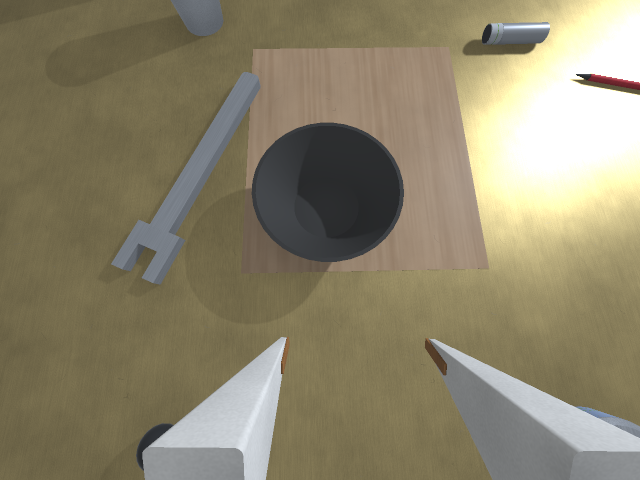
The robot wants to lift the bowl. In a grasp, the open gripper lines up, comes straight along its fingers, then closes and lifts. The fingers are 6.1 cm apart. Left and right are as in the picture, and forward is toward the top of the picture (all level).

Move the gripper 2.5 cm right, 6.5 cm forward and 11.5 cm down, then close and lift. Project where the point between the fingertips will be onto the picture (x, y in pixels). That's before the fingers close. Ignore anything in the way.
(365, 254)

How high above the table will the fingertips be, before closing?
2.4 cm

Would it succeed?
No.

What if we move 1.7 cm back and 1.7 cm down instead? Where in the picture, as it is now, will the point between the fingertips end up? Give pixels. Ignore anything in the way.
(353, 376)

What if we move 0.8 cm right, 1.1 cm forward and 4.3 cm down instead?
(359, 317)

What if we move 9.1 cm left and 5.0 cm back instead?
(135, 475)

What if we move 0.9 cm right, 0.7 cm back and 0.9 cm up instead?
(383, 362)

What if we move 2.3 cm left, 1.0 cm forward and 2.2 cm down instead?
(307, 319)

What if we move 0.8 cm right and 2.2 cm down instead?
(365, 338)

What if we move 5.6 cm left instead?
(232, 342)

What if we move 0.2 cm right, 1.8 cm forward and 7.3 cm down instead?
(345, 306)
